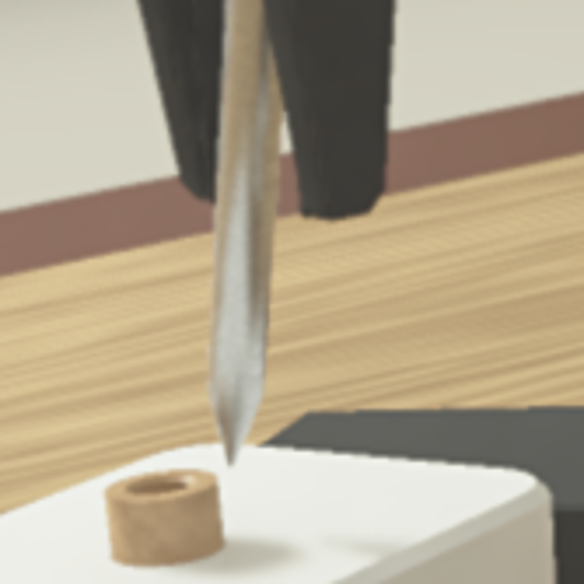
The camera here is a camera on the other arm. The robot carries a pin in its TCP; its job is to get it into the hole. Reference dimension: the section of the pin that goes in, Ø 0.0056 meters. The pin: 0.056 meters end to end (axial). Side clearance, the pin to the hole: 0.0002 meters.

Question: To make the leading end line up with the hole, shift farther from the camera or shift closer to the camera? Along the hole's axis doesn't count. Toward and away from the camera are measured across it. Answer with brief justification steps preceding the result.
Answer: Leading end at (230, 464), hole at (160, 484)
Gap along the axis ≈ 0.3 mm
Pushed straight in, it lands at (231, 467)
Its miss has a component of 8.2 px farther from the camera
Scale that way ≈ 2.53 px/mm
Offset = 8.2 / 2.53 = 3.2 mm
So: closer
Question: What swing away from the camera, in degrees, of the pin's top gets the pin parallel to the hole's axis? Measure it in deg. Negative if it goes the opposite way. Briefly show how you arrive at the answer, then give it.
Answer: If it were straight, the pin would be seen about 76° from end-on
It's seen about 58° from end-on
Its top leans 76 - 58 = 18° closer to the camera, so its leading end points farther from the camera
So: 18
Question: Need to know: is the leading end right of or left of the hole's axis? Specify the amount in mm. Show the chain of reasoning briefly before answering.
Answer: Leading end at (230, 464), hole at (160, 484)
Gap along the axis ≈ 0.3 mm
Pushed straight in, it lands at (231, 467)
Its miss has a component of 72.0 px right
Scale that way ≈ 10.13 px/mm
Offset = 72.0 / 10.13 = 7.1 mm
So: 7.1 mm right
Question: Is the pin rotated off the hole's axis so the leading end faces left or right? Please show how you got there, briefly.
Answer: Leading end at (230, 464)
30 mm back along its center line: (247, 180)
If it were straight, that would be at (199, 152)
The difference has a component of 43.1 px right
At about 10.87 px/mm, that's 43.1 / 10.87 = 4.0 mm
Its top leans asin(4.0 / 30) = 8° that way, so its leading end points left
So: left
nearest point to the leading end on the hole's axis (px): (160, 481)
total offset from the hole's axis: 7.8 mm
